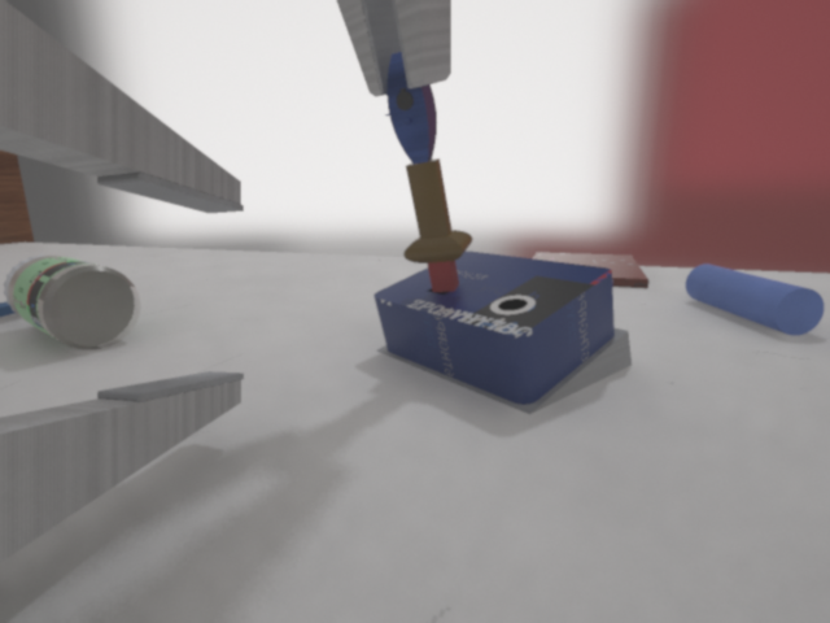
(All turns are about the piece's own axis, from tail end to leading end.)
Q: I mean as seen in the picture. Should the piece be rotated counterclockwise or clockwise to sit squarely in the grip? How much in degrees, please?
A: 28° clockwise

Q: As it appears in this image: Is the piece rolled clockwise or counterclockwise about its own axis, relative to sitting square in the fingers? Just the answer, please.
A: counterclockwise

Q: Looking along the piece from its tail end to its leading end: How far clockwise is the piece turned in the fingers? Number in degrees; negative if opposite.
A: -28

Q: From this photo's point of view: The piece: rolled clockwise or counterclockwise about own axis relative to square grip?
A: counterclockwise
